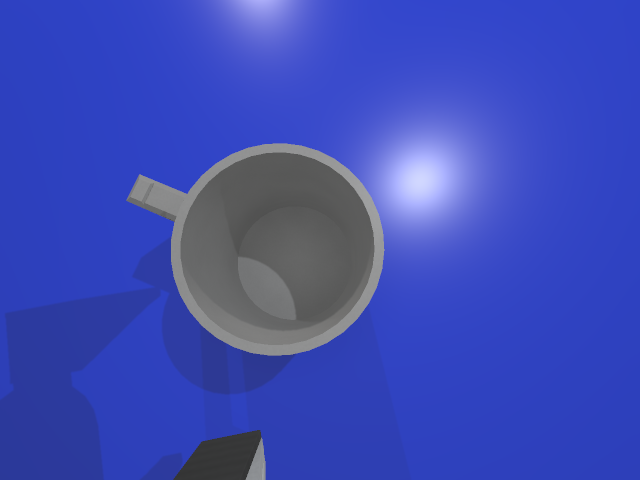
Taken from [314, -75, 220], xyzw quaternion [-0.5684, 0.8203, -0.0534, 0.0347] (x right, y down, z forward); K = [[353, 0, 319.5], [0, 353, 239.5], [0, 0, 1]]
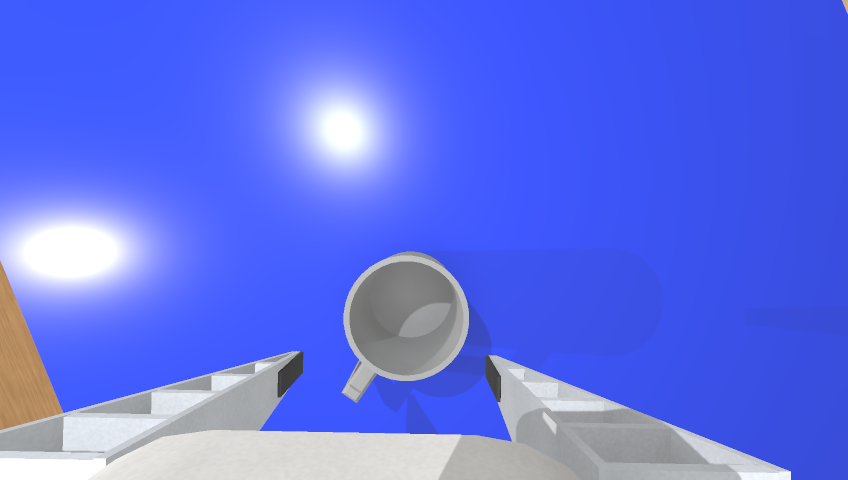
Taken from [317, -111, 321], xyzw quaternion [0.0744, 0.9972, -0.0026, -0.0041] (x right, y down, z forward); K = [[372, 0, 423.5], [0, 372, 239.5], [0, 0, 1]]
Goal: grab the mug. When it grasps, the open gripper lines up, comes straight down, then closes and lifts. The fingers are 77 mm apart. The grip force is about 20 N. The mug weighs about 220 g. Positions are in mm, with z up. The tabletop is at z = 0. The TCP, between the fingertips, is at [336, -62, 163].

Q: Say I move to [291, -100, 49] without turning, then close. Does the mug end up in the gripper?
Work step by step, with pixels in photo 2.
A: Open fingertips: [405, 249] and [511, 252]
Their height above the table: 49 mm
Way in: a finger hits the mug at [400, 257].
Answer: No.

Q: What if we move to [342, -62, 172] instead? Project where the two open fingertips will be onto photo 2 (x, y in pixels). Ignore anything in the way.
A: [279, 372] and [473, 376]

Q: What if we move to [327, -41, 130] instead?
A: [345, 379] and [496, 382]

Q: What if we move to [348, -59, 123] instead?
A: [304, 345] and [449, 348]

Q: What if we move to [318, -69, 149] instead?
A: [348, 330] and [516, 334]

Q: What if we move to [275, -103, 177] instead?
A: [432, 243] and [631, 248]

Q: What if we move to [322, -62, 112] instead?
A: [356, 329] and [494, 332]

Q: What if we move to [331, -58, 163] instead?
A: [316, 367] and [497, 371]
